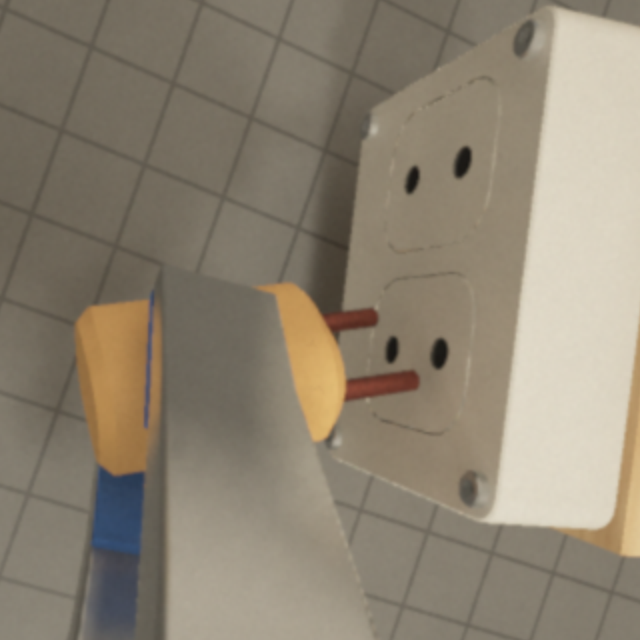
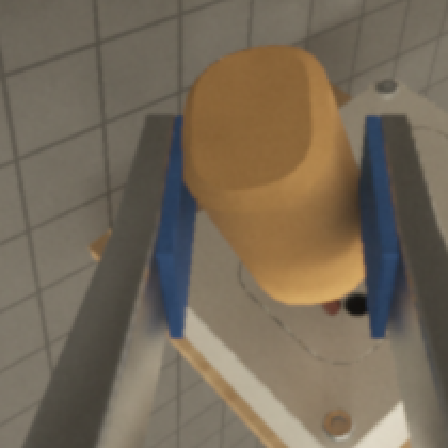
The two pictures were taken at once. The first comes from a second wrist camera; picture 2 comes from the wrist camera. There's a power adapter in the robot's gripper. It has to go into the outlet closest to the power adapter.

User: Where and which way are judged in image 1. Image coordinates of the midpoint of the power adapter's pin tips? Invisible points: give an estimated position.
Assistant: (394, 346)
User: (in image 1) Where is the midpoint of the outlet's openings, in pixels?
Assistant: (414, 351)
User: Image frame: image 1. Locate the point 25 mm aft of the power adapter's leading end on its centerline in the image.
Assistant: (281, 363)
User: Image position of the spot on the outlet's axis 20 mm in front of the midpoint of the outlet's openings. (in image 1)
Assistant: (325, 341)
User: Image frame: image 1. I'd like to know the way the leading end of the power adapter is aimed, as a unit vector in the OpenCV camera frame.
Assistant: [0.97, -0.14, 0.22]
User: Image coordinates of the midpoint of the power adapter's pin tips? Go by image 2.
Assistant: (329, 267)
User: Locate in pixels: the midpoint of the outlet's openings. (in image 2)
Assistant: (328, 279)
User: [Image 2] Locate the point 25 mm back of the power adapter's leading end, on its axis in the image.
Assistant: (305, 220)
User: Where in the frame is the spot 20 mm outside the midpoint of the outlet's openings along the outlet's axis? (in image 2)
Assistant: (324, 229)
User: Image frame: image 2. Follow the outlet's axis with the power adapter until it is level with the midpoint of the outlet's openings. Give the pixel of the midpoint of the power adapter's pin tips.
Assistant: (330, 278)
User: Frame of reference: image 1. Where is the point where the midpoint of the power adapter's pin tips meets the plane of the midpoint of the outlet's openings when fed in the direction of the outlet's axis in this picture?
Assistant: (415, 349)
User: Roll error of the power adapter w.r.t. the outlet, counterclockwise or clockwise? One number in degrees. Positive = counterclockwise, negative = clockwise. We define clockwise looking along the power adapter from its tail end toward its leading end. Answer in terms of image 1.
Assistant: -42
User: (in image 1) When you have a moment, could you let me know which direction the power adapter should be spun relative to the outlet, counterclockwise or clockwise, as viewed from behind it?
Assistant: Counterclockwise
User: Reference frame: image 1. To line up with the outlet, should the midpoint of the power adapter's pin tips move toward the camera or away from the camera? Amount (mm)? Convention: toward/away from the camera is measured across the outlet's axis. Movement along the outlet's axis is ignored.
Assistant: 0 mm
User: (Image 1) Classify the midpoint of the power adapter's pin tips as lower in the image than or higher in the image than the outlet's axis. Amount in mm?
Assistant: higher, 1 mm
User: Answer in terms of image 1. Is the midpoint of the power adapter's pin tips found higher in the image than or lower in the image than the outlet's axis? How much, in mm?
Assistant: higher, 1 mm
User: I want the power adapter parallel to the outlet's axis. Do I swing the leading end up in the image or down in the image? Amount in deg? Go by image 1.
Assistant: down, 14 deg
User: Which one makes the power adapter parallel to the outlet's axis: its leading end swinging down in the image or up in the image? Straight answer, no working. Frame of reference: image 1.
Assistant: down
